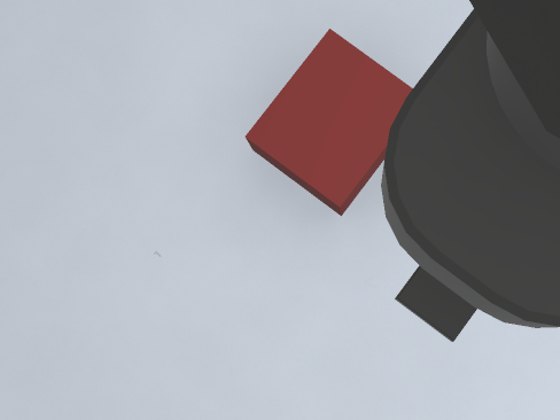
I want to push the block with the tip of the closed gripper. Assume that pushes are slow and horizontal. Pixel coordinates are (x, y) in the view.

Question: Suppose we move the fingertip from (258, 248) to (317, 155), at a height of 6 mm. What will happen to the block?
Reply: It slides along with almost no turn.
